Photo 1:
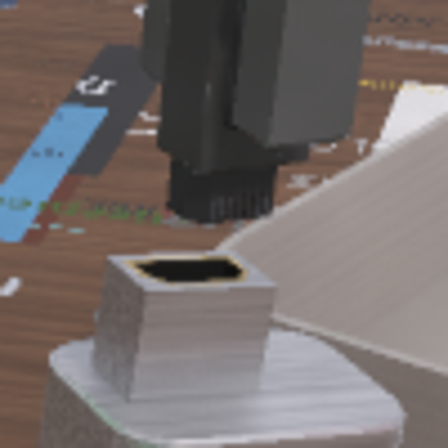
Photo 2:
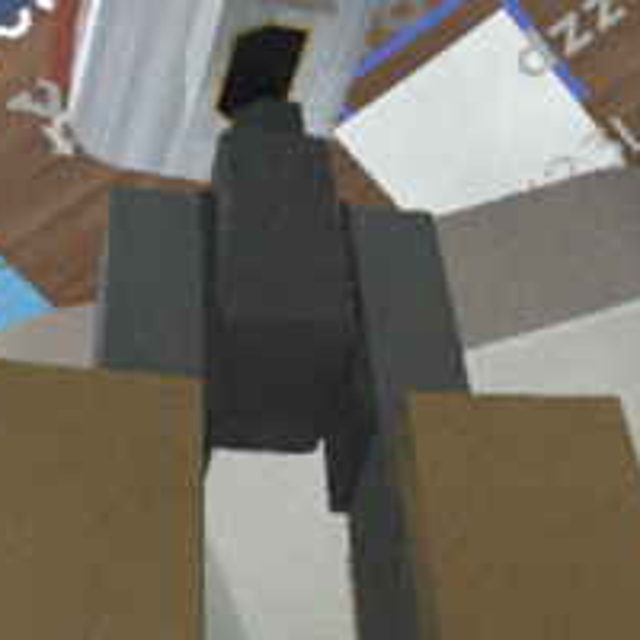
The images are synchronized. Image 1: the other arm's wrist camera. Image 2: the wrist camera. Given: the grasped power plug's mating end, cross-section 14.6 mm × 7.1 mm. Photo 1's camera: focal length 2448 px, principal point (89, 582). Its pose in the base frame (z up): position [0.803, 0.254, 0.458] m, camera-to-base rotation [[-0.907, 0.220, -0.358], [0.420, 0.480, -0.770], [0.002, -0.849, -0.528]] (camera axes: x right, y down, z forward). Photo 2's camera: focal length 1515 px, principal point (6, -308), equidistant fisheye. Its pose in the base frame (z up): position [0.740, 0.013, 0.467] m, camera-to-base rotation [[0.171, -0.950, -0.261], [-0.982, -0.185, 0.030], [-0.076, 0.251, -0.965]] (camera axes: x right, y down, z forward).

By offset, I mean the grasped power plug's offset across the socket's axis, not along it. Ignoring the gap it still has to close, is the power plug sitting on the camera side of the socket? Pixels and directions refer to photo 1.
No
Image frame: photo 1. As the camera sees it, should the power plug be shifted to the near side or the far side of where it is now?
the near side
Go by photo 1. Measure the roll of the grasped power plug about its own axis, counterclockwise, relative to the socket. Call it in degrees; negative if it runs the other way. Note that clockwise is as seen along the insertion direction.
+5
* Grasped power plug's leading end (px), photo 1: (225, 212)
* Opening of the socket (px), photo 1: (191, 270)
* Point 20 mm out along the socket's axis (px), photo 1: (215, 130)
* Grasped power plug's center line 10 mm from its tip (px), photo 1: (233, 141)
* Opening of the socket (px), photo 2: (259, 78)
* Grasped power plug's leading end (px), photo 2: (257, 151)
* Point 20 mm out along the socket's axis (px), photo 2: (266, 196)
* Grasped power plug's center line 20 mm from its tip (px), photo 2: (266, 272)
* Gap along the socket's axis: 8.2 mm
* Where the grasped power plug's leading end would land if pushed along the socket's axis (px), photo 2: (254, 105)
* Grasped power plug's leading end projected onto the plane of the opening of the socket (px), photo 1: (215, 268)
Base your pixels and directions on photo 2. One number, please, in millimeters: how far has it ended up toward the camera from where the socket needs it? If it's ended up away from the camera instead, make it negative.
-3.9 mm
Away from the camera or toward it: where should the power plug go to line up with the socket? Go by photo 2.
Toward it
